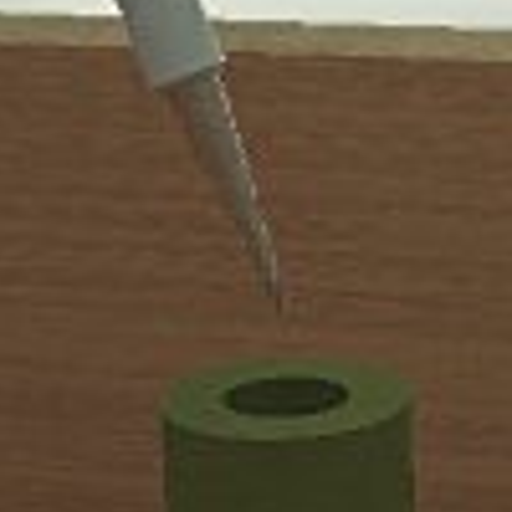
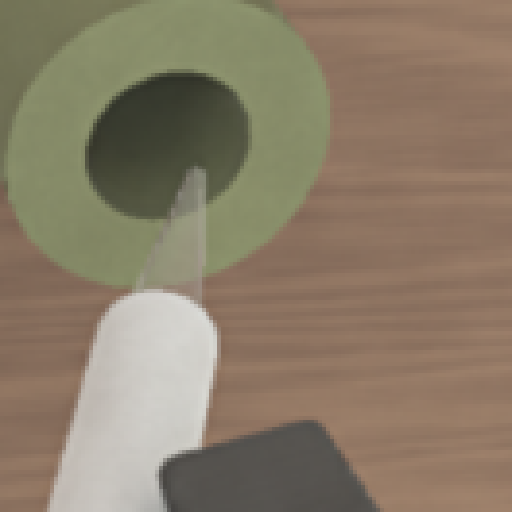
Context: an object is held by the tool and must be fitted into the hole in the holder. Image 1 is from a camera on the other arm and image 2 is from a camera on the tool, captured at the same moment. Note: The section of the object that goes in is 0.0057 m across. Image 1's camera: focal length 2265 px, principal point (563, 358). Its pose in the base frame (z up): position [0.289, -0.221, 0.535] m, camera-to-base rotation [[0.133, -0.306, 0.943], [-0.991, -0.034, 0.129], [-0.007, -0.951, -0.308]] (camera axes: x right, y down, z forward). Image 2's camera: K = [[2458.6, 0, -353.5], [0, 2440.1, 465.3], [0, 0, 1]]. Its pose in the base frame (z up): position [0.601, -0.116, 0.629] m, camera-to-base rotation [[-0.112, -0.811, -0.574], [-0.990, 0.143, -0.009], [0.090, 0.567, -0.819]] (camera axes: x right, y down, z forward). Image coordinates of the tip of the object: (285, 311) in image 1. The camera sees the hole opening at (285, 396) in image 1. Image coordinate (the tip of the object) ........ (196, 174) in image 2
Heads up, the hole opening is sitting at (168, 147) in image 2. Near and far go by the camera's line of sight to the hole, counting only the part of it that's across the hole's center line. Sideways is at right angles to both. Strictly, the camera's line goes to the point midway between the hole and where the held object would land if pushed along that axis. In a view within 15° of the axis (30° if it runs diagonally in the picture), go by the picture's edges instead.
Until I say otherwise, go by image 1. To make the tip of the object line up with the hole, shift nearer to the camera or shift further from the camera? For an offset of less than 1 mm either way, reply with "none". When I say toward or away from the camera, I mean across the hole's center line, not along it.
nearer
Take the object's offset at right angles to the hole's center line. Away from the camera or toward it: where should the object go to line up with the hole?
Toward it
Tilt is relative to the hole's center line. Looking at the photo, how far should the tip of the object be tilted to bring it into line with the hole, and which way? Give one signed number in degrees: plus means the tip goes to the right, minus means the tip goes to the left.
-19°
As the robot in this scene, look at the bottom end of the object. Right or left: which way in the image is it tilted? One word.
right
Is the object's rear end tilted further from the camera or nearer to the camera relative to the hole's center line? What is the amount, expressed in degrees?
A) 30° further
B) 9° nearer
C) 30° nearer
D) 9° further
D
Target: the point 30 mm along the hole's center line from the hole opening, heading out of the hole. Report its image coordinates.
(272, 112)
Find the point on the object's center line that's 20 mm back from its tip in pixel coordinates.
(211, 130)
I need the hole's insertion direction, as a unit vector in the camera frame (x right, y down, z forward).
[0.01, 0.95, 0.31]
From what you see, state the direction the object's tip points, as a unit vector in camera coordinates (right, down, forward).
[0.36, 0.92, 0.18]
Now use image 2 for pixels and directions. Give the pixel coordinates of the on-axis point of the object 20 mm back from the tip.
(166, 300)
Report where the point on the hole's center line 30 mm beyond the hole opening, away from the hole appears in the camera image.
(282, 345)
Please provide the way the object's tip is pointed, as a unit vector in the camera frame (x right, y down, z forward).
[0.28, -0.53, 0.80]
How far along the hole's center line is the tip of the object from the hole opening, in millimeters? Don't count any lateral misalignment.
8.6 mm
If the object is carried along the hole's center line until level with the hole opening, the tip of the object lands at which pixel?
(166, 123)
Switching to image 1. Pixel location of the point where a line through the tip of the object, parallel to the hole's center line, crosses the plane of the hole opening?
(289, 390)
